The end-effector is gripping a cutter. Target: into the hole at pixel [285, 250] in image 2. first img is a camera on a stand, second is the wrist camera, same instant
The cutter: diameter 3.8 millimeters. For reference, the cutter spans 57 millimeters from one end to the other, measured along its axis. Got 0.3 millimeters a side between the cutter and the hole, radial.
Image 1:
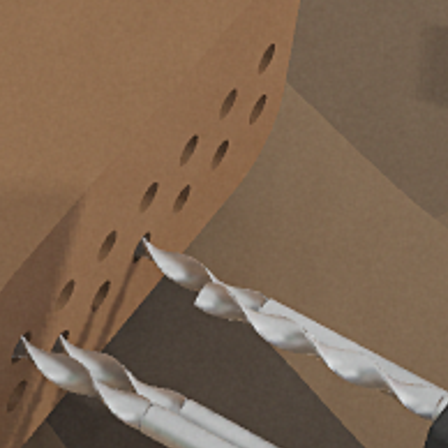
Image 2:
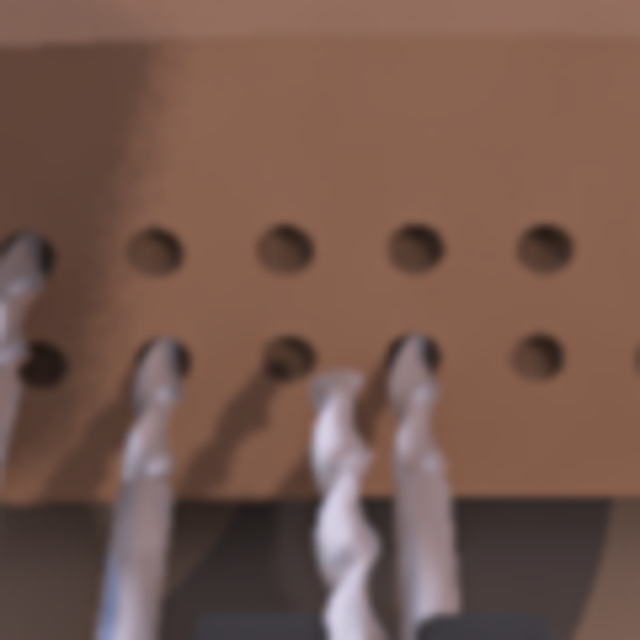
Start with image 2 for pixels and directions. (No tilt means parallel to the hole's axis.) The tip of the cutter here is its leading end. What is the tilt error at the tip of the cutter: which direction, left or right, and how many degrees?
Left, 2°

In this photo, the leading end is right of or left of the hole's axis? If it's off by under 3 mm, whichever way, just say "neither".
Right

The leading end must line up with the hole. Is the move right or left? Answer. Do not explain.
Left

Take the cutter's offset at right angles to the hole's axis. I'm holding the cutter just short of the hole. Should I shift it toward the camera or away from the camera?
I should shift it toward the camera.

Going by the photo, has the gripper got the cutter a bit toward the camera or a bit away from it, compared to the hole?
A bit away from the camera, 4 mm.
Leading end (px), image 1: (202, 293)
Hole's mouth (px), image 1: (107, 246)
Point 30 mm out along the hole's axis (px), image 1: (323, 361)
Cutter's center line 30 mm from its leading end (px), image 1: (425, 402)
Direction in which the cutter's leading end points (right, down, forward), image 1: [-0.84, -0.42, 0.35]
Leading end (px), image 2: (335, 381)
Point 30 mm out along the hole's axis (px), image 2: (273, 486)
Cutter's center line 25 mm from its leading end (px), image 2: (353, 608)
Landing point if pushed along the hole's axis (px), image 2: (335, 298)
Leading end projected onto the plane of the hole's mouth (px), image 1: (120, 249)

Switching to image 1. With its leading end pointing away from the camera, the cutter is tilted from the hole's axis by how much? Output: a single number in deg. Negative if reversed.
-2
